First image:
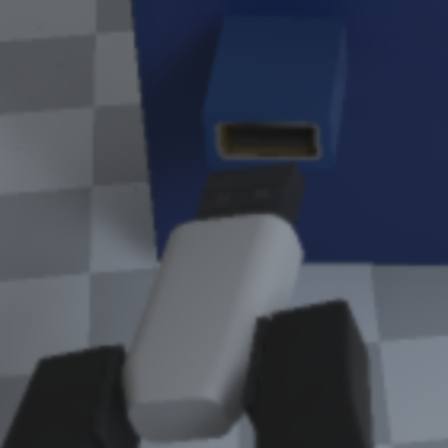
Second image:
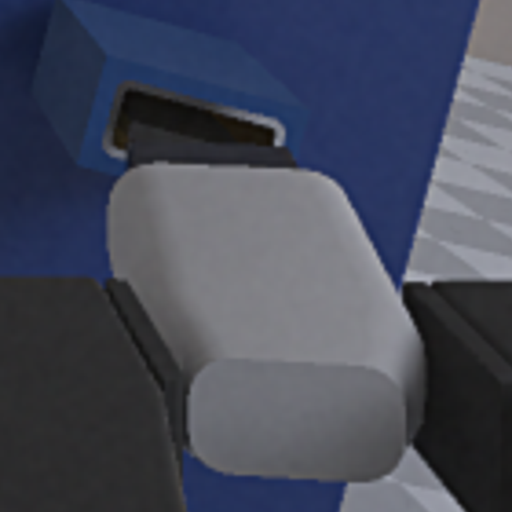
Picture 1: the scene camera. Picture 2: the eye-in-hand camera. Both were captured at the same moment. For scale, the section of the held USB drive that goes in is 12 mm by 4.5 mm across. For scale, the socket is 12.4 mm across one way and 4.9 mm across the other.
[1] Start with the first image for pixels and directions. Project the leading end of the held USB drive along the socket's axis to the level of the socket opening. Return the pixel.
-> (264, 144)
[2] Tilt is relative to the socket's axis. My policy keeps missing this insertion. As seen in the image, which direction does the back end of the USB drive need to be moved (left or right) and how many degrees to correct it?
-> Right, 5.4 degrees
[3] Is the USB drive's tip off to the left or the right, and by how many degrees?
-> The right, 5.4°
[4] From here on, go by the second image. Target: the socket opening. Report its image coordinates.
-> (193, 137)
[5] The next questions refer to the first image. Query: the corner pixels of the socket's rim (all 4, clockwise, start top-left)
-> (219, 125), (314, 126), (316, 156), (222, 155)
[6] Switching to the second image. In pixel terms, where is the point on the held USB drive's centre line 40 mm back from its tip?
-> (292, 408)
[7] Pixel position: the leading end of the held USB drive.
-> (207, 171)
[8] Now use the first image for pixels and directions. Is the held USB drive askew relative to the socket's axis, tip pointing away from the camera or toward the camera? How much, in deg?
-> Toward, 5.3°
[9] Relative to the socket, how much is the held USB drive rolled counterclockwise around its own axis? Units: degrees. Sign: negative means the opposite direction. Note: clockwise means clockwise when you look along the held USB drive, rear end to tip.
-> 15.2
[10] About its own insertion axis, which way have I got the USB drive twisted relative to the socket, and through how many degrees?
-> Counterclockwise, through 15.2 degrees.
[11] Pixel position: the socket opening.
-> (268, 140)
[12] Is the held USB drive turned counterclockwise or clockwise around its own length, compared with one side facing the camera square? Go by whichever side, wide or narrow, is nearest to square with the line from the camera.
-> Counterclockwise
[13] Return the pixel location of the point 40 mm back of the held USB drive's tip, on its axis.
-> (182, 411)
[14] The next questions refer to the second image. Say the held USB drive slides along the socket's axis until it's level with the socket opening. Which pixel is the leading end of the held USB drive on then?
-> (185, 144)
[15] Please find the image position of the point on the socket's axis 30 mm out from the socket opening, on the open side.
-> (305, 271)
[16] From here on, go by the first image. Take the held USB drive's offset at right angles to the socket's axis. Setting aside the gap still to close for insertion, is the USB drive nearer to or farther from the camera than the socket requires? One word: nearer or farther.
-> farther
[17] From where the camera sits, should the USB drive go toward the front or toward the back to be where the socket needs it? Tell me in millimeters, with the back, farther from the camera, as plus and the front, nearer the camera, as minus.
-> -0.8 mm
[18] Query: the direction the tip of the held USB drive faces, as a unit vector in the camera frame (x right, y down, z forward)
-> [0.15, -0.56, 0.81]
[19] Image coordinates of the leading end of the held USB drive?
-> (258, 178)
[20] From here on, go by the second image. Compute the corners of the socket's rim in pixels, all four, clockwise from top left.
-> (125, 86), (277, 128), (261, 188), (108, 146)
